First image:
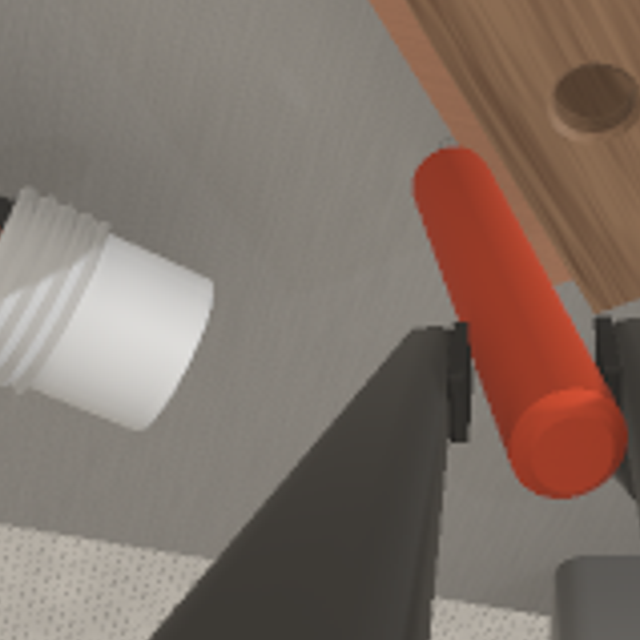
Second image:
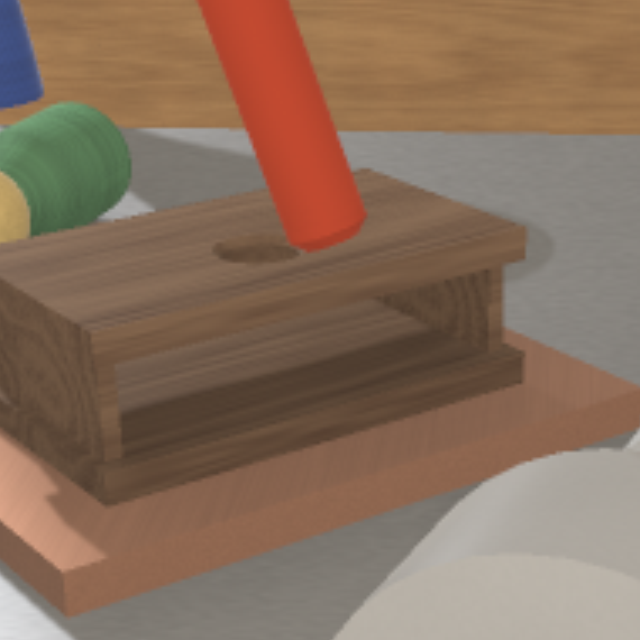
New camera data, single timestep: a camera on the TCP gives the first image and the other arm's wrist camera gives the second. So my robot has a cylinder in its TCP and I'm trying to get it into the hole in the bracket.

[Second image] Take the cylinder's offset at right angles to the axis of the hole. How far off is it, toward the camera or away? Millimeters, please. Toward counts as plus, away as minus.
+21.3 mm
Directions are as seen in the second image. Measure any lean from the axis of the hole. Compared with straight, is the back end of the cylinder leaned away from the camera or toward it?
Away from the camera
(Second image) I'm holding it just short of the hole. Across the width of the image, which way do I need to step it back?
To the left.
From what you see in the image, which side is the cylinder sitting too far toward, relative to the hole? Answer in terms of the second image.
The right
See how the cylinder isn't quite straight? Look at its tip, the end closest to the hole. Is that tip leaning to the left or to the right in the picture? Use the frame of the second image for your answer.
Right
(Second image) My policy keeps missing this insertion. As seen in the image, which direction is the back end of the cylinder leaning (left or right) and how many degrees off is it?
Left, 18 degrees
